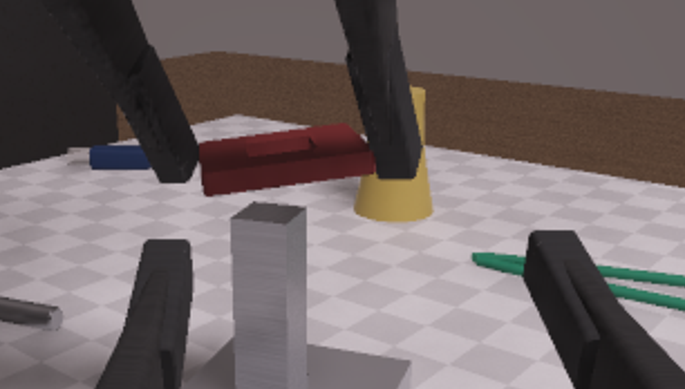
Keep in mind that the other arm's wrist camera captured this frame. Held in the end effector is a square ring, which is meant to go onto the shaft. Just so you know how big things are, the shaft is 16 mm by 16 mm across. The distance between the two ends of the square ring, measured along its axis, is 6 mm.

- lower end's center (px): x=282, y=167
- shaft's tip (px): x=269, y=212
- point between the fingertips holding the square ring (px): x=285, y=165
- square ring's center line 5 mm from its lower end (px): x=280, y=148
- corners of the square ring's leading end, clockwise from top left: x=201, y=162, x=347, y=142, x=377, y=174, x=203, y=197
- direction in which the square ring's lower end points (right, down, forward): [0.12, 0.94, 0.31]
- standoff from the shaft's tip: 15.7 mm
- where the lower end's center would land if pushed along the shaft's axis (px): x=283, y=226
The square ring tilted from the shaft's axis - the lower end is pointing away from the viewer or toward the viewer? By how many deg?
2° toward
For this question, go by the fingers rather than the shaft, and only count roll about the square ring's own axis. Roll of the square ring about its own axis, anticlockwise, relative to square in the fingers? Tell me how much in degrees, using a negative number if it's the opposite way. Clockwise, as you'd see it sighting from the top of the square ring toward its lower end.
27
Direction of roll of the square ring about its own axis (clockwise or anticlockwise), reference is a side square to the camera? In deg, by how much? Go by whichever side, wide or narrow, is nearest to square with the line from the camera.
4° anticlockwise
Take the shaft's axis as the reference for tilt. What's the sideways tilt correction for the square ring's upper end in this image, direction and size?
Right, 6°
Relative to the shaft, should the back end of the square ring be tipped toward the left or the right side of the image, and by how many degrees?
Toward the right side, 6 degrees
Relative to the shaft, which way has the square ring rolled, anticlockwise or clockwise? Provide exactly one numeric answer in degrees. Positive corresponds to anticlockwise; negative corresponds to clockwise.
27
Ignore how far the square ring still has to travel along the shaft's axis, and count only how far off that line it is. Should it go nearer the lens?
No
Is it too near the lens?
Yes
